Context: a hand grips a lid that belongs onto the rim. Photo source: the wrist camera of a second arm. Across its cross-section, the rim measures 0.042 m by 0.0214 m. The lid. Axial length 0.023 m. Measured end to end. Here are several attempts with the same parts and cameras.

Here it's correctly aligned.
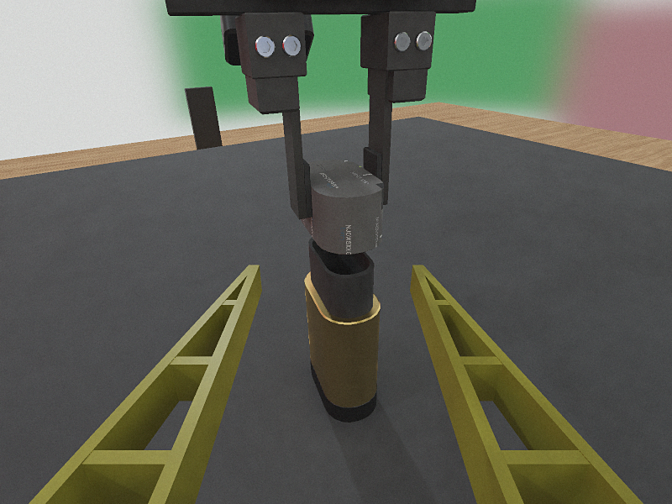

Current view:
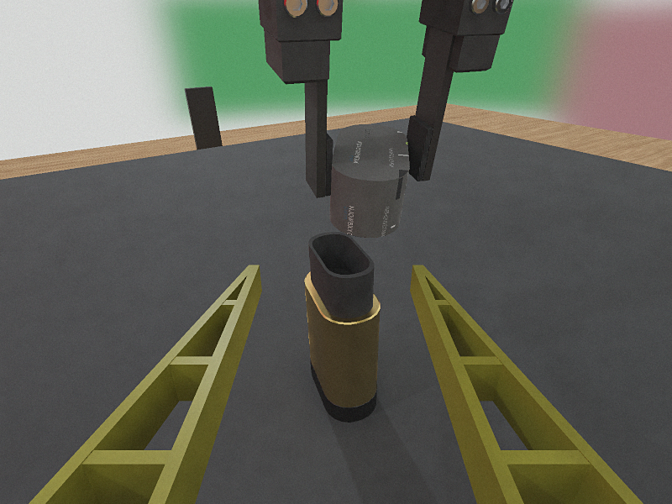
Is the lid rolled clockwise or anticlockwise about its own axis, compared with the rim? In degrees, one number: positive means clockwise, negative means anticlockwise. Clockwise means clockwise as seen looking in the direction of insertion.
26.5

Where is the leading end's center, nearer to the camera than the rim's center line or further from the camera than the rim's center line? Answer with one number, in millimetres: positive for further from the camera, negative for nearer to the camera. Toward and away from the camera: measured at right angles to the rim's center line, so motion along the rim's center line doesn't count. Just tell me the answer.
-3.2

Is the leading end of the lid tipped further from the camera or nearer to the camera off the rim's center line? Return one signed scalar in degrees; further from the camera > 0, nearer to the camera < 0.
9.9

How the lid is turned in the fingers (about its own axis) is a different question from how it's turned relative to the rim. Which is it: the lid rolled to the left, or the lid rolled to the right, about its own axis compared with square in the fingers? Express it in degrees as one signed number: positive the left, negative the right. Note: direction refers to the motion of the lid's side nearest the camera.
26.5
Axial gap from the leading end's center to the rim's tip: 25.1 mm

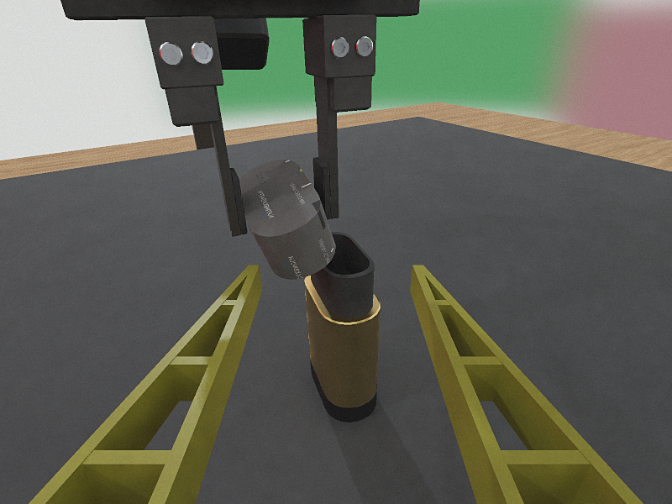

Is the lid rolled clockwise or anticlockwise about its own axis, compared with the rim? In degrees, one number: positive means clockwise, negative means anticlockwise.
-0.2

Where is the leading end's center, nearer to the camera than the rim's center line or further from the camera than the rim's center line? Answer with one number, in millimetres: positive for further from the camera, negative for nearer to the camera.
-6.4

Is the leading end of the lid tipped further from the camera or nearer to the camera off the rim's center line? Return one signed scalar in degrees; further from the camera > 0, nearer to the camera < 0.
15.7

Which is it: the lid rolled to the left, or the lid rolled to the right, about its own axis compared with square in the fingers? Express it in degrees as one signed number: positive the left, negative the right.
-1.7
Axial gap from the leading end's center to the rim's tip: 12.1 mm
